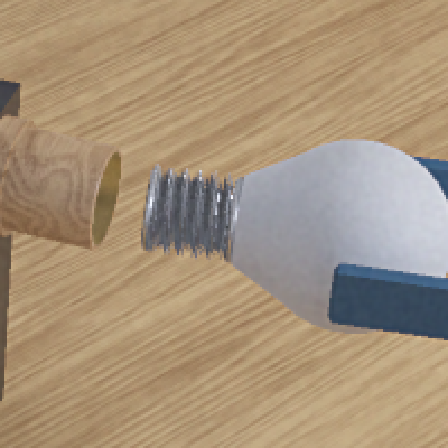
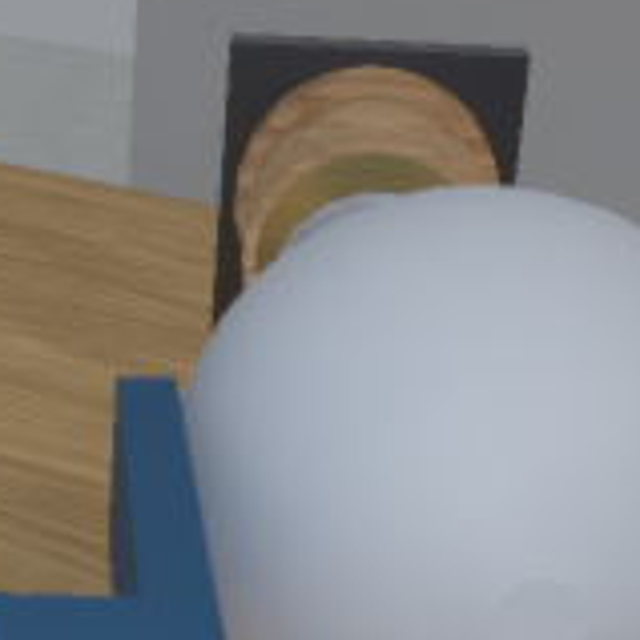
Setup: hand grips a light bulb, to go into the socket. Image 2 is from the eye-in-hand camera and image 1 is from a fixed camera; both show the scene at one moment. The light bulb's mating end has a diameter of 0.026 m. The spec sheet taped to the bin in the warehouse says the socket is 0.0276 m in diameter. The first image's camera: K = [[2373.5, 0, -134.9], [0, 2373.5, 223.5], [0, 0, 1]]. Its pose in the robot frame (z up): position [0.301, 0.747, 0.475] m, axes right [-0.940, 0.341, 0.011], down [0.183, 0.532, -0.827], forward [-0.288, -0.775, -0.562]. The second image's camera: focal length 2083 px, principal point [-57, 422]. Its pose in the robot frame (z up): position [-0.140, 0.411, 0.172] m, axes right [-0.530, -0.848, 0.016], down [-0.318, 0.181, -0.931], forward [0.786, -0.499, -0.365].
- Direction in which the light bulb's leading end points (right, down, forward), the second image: [0.04, -0.36, 0.93]
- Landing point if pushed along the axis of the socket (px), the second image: [372, 265]
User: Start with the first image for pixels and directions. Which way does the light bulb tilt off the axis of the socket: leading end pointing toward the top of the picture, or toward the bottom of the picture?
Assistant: Down
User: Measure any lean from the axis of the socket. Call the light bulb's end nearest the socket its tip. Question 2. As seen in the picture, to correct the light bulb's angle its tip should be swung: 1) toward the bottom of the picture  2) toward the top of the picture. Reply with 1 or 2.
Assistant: 2
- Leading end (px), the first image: [148, 207]
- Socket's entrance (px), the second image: [369, 264]
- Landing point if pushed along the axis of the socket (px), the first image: [107, 198]
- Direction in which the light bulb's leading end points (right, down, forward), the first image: [-0.97, -0.14, 0.20]
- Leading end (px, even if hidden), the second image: [373, 295]
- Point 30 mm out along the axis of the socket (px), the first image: [208, 221]
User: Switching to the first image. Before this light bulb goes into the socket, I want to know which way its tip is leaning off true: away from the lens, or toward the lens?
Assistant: Toward the lens
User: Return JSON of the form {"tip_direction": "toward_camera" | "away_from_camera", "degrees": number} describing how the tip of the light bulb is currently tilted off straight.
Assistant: {"tip_direction": "toward_camera", "degrees": 6}
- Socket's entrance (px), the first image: [106, 198]
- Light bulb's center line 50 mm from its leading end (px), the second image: [454, 455]
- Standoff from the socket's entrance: 12 mm
